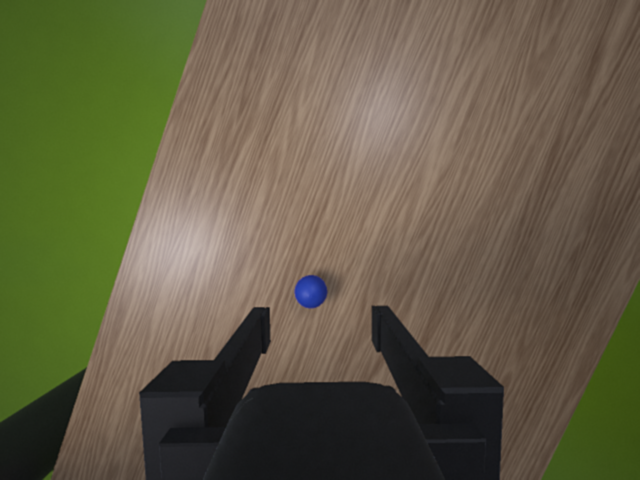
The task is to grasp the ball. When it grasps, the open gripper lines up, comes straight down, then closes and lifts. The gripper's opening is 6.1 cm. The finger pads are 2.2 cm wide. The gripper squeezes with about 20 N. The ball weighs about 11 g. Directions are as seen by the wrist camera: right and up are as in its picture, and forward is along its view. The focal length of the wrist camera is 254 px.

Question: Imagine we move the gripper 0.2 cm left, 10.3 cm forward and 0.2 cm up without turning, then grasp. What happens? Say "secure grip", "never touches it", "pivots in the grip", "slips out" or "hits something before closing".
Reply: secure grip

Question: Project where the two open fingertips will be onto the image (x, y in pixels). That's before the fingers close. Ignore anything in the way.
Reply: (288, 288) and (349, 288)

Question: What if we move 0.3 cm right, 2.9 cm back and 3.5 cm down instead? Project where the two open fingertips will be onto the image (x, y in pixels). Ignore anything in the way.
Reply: (265, 414) and (389, 412)

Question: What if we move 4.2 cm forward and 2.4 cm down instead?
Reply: (281, 337) and (360, 336)

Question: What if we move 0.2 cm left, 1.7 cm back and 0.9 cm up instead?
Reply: (261, 319) and (374, 317)

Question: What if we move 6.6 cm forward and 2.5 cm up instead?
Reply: (285, 270) and (355, 269)

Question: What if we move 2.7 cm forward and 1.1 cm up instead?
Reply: (277, 296) and (363, 295)

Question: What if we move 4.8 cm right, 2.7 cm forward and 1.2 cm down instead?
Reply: (344, 328) and (430, 326)

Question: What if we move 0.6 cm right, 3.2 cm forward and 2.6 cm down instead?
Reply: (287, 345) and (370, 344)

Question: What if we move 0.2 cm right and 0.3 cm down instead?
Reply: (273, 329) and (374, 328)
